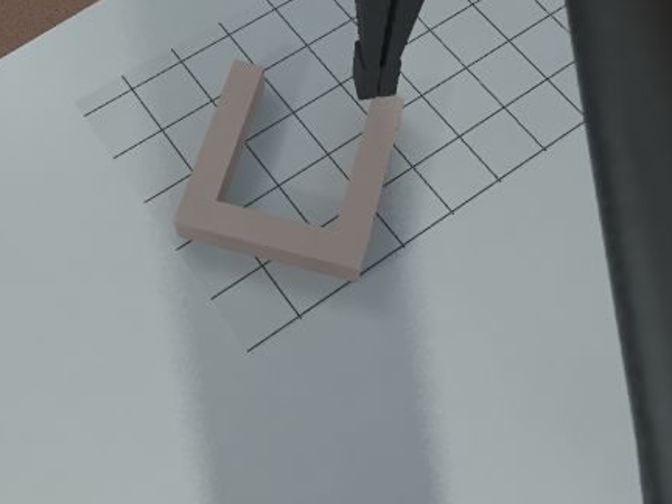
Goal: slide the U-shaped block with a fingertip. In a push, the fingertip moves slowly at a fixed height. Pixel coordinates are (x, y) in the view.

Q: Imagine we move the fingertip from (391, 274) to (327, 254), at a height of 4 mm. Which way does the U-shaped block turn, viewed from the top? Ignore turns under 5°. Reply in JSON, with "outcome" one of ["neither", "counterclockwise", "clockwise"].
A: {"outcome": "clockwise"}

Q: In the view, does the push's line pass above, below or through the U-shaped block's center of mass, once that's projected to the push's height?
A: Below it

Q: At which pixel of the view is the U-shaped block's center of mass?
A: (288, 182)

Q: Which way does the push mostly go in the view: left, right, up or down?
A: left
